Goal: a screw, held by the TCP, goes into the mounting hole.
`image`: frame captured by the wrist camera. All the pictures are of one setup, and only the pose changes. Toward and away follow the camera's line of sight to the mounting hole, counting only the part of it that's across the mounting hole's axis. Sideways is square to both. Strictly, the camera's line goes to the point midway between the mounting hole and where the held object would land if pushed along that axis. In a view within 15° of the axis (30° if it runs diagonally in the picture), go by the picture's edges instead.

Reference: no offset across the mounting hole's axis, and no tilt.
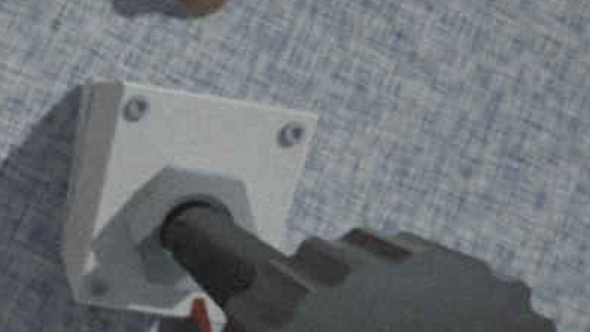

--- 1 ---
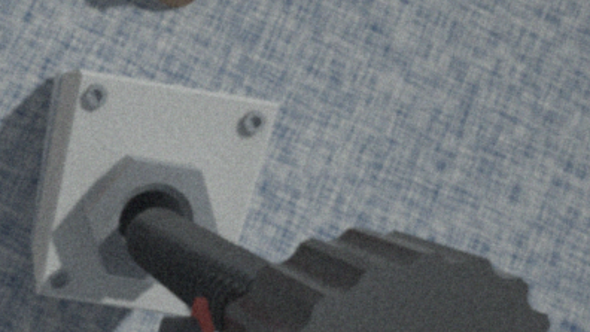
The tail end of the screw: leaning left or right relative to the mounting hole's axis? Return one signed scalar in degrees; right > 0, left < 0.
+7

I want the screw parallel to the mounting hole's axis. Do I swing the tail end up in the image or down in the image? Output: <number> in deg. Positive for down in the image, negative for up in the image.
0

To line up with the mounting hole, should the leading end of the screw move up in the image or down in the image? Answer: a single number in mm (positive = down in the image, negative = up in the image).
-3
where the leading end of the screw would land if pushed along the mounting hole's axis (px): (152, 235)
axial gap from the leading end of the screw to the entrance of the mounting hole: 3 mm

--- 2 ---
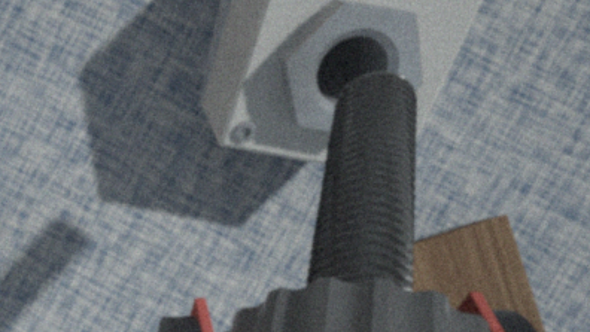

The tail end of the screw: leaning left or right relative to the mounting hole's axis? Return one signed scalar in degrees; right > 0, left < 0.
-13

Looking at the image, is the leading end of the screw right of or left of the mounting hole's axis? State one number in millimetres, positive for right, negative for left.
-4

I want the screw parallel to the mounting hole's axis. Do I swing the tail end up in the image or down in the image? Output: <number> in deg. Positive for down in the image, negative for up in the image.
-17

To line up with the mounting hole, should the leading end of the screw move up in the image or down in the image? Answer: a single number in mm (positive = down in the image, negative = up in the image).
-1
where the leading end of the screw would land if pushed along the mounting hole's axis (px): (336, 77)
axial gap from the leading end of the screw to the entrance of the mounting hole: 32 mm

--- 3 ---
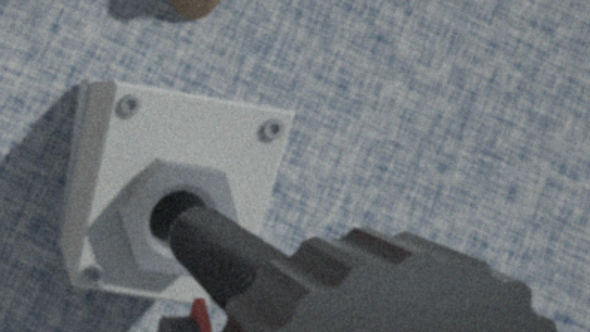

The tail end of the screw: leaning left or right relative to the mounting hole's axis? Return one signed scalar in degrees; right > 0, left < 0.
0

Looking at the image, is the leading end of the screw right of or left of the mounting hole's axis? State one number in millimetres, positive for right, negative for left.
0

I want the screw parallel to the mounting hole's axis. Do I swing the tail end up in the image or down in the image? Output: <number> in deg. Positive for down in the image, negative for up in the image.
0

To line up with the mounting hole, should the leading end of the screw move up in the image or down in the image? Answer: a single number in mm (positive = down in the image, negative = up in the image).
0
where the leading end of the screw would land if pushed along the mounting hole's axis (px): (180, 221)
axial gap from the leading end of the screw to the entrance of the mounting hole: 20 mm

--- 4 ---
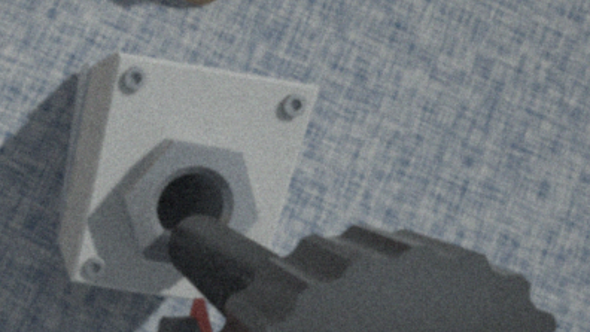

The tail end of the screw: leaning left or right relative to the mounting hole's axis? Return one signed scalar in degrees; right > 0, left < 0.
0

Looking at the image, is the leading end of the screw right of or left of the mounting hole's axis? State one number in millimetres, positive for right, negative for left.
+2

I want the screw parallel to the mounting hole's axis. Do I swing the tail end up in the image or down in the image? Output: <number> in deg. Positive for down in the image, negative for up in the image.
0

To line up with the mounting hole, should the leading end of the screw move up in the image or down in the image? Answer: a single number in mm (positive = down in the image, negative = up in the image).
-9
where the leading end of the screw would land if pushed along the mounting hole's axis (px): (195, 243)
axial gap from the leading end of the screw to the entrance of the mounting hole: 1 mm

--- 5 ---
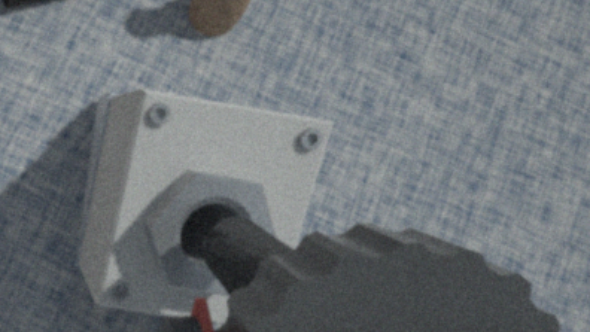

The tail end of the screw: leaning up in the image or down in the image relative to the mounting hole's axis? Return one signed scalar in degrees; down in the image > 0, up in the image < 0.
+3

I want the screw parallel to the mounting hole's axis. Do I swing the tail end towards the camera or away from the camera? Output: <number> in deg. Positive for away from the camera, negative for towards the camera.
+5

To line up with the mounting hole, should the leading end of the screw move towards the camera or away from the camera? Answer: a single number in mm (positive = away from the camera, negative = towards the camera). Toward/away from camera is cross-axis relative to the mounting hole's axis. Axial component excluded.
-3
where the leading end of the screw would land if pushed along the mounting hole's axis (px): (223, 241)
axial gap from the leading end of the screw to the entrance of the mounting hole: 8 mm

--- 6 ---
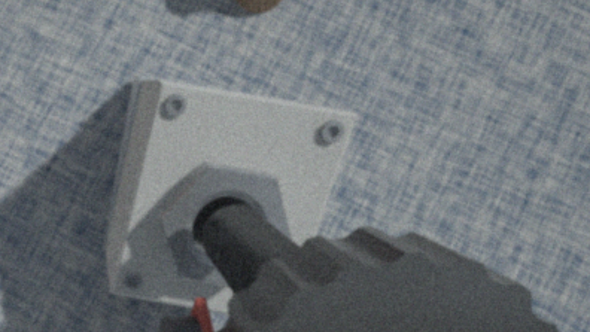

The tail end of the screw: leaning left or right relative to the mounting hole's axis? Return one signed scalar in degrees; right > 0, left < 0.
0

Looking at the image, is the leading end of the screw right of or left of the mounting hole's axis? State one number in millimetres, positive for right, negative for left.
0

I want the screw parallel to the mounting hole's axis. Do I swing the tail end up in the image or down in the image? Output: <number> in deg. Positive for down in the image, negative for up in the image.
0

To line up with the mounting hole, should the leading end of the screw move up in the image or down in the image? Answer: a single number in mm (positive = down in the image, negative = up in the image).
+1
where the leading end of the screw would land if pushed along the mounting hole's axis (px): (226, 227)
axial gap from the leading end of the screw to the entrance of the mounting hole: 9 mm

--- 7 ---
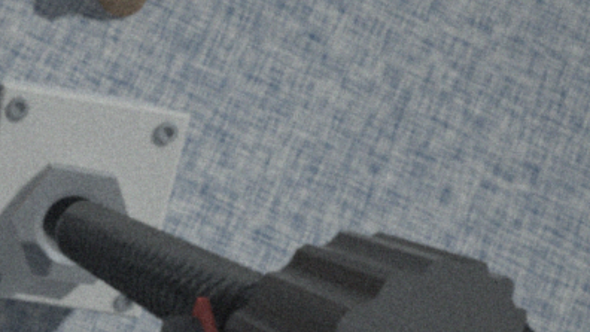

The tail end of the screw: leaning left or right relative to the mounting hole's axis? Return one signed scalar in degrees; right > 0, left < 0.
+20

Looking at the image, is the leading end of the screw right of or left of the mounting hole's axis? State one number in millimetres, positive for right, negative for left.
+1

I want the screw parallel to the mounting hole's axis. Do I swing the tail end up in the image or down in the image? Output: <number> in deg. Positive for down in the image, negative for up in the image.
-1

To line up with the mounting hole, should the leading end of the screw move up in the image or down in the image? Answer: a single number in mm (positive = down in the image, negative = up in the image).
+3
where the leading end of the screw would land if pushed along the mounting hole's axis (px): (76, 217)

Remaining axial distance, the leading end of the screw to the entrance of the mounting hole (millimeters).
Can't tell exactly when looking along the axis: about 10 to 30 mm. A side view would help.
